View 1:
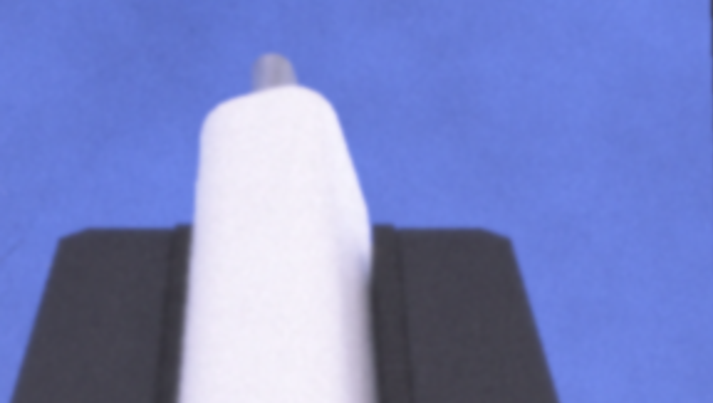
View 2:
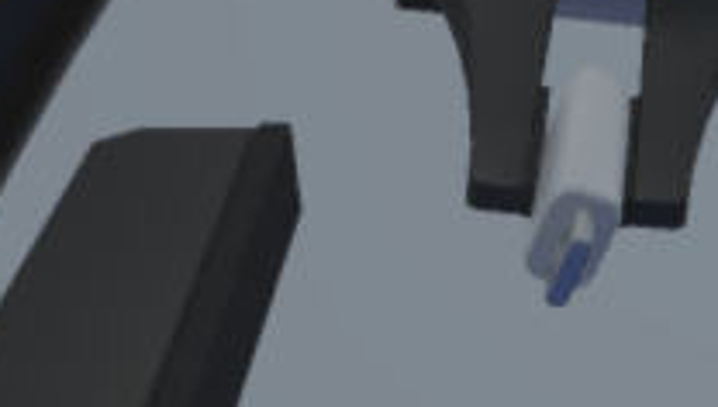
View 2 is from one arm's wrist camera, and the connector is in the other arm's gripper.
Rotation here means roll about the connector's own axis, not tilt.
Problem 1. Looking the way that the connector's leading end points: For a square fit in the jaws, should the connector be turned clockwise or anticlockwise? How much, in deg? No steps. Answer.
17° clockwise
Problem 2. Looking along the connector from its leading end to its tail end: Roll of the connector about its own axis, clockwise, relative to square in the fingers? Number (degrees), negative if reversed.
+17
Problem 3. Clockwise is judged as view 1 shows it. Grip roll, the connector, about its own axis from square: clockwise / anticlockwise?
anticlockwise
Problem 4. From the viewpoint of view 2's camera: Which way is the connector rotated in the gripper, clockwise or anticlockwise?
clockwise
